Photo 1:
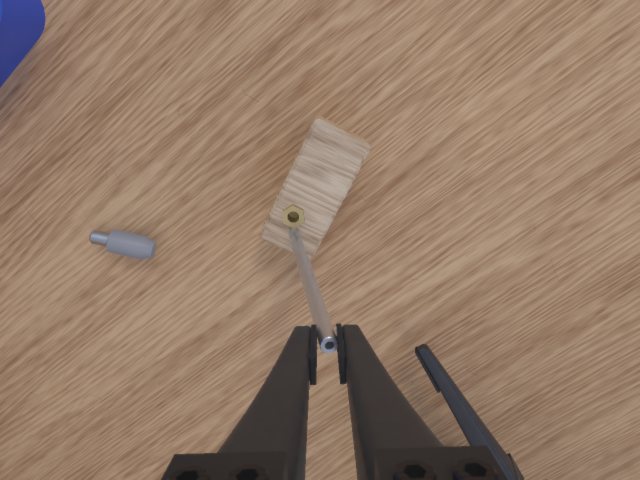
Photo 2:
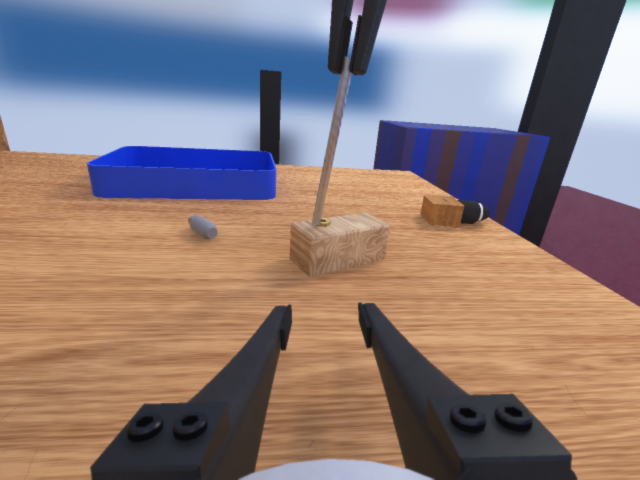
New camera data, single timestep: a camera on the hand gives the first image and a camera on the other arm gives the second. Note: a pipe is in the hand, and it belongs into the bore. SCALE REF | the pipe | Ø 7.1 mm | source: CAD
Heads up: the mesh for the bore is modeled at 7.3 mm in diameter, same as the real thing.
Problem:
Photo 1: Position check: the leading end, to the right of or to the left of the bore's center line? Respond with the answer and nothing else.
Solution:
Right
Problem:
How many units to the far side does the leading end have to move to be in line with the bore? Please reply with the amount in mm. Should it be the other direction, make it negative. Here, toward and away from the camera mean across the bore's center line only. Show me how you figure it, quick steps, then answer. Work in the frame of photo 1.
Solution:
Photo 1: leading end at [294, 233], bore at [293, 217]
Photo 2: leading end at [315, 223], bore at [322, 220]
Let g be the gap along the axis, d the offset away from photo 1's camera, and s the offset to the right in photo 1
s ≈ 2.3 mm
In photo 1 it looks 9.9 mm out along the axis: 0.28 g + 0.96 d - 0.01 s = 9.9
In photo 2 it looks -2.4 mm out along the axis: 0.94 g - 0.25 d - 0.22 s = -2.4
Solving: g = 0.7 mm, d = 10.1 mm
=> -10.1
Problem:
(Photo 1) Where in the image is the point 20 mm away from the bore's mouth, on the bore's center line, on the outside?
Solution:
[291, 226]
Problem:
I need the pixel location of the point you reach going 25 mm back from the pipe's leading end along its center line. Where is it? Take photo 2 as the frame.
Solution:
[321, 195]
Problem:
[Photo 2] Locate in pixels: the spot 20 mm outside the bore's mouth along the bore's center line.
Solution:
[323, 197]
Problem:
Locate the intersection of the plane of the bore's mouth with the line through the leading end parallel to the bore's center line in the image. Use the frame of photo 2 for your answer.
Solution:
[315, 223]
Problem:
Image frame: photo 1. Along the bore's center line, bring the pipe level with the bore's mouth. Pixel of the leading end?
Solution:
[294, 233]
